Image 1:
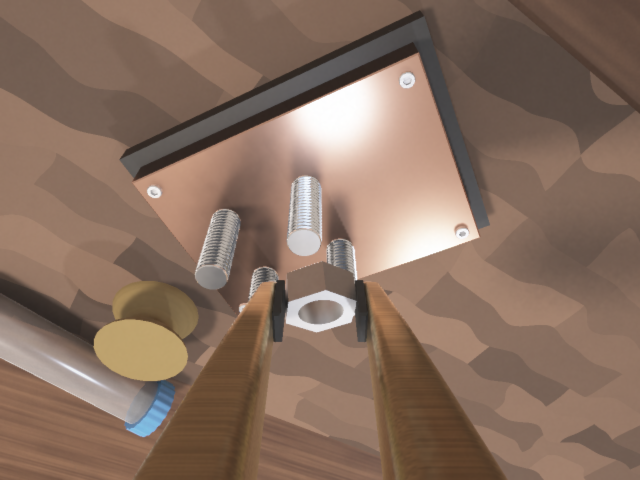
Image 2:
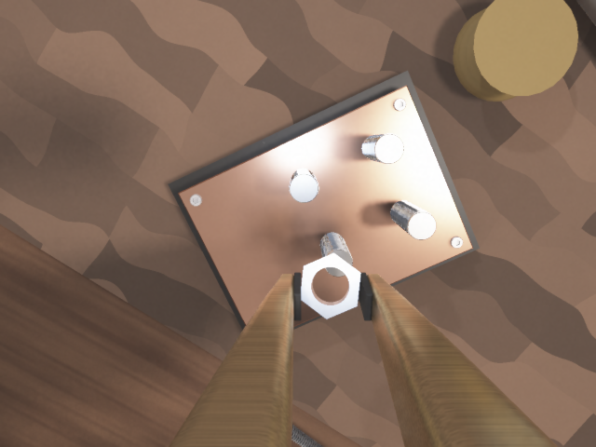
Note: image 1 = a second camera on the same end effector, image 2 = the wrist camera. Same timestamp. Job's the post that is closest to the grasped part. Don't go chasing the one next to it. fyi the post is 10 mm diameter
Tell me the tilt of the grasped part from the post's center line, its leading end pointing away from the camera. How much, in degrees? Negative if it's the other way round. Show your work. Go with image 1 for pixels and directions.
If it were straight, the grasped part would be seen about 42° from end-on
It's seen about 55° from end-on
Its rear end leans 55 - 42 = 13° farther from the camera, so its leading end points closer to the camera
Answer: -13

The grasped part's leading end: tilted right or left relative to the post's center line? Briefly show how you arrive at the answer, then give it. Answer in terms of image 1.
Leading end at (318, 283)
10 mm back along its center line: (321, 318)
If it were straight, that would be at (318, 311)
The difference has a component of 3.8 px right
At about 4.3 px/mm, that's 3.8 / 4.3 = 0.9 mm
Its rear end leans asin(0.9 / 10) = 5° that way, so its leading end points left
Answer: Left

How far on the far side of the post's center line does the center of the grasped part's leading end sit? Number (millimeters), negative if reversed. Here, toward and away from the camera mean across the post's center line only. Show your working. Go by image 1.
Image 1: leading end at (318, 283), post at (304, 243)
Image 2: leading end at (330, 283), post at (338, 263)
Let g be the gap along the axis, d the offset away from image 1's camera, and s the offset to the right in image 1
s ≈ 3.8 mm
In image 1 it looks 9.7 mm out along the axis: 0.6 g + 0.8 d - 0.02 s = 9.7
In image 2 it looks 5.1 mm out along the axis: 0.27 g - 0.91 d - 0.33 s = 5.1
Solving: g = 18.3 mm, d = -1.5 mm
Answer: -1.5
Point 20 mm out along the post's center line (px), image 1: (302, 292)
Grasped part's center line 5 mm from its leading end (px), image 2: (330, 285)
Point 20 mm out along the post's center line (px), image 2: (344, 281)
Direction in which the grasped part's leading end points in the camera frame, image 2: [0.09, 0.06, 0.99]
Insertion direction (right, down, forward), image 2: [0.00, -0.17, 0.98]
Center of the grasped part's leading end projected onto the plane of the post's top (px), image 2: (327, 267)
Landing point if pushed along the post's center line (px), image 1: (318, 239)
